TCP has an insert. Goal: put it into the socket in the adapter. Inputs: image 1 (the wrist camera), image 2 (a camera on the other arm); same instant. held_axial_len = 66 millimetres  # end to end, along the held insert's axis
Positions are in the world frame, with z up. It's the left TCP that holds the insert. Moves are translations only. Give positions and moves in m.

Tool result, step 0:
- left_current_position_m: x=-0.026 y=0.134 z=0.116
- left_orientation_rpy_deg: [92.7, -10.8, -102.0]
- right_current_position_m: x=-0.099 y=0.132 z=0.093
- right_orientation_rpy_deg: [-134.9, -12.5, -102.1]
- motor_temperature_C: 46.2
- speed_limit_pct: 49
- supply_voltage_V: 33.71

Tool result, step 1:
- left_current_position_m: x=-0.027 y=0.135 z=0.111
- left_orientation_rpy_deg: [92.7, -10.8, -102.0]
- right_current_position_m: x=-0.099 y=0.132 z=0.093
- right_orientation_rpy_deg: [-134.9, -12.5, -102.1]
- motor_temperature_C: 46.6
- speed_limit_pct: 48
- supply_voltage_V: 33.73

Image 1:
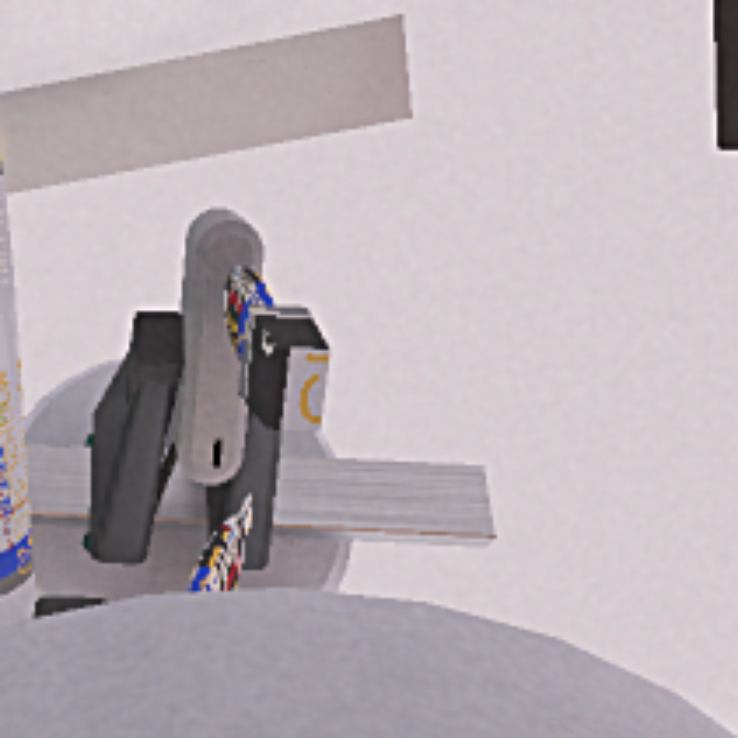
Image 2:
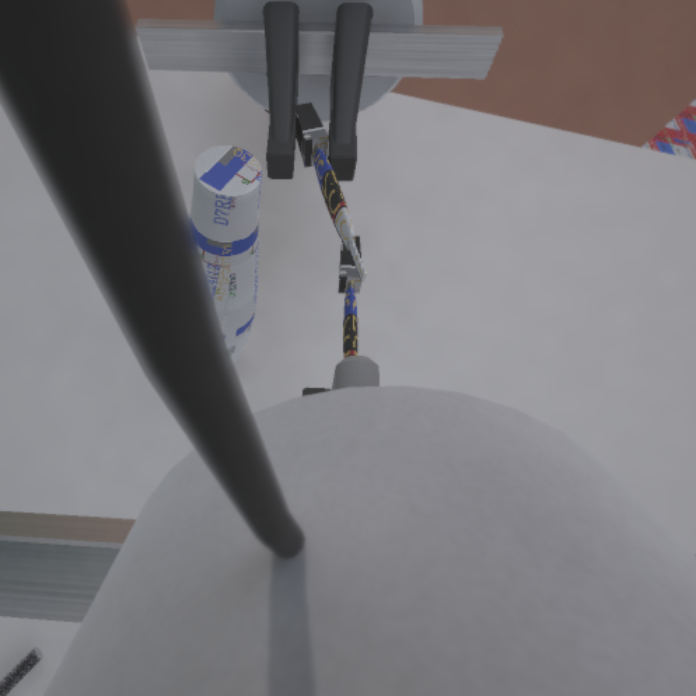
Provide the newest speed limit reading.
48%
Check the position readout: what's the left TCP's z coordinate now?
0.111
